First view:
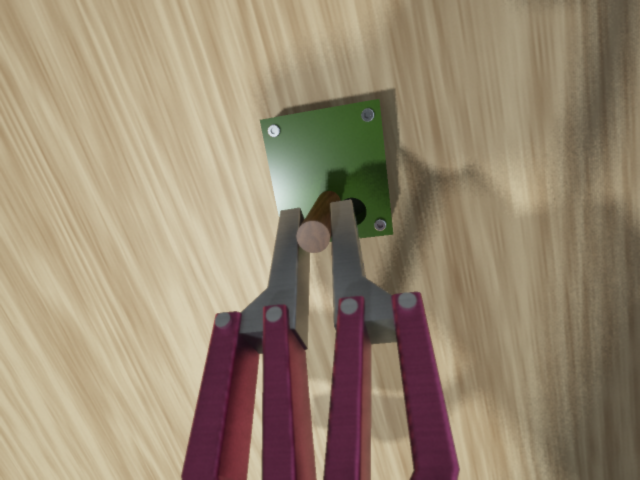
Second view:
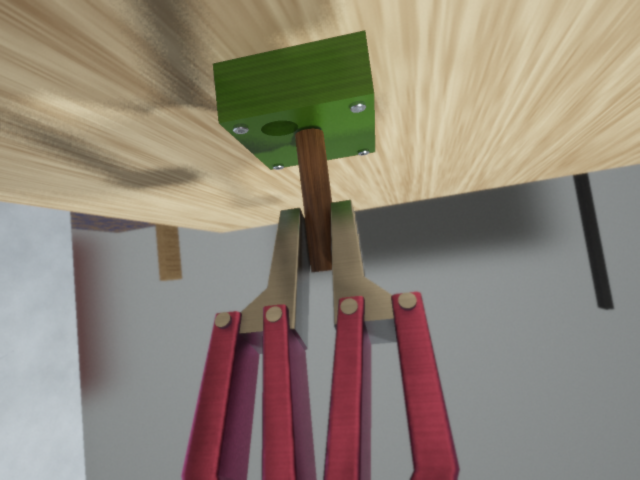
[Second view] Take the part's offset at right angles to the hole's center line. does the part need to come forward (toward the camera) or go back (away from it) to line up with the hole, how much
forward, 4.3 mm
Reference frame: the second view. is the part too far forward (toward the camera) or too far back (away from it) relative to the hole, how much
too far back, 4.3 mm
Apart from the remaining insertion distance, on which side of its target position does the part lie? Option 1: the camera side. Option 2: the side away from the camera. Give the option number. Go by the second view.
2
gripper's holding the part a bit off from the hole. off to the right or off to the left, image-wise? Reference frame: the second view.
to the right
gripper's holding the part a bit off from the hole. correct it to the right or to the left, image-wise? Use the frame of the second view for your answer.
to the left
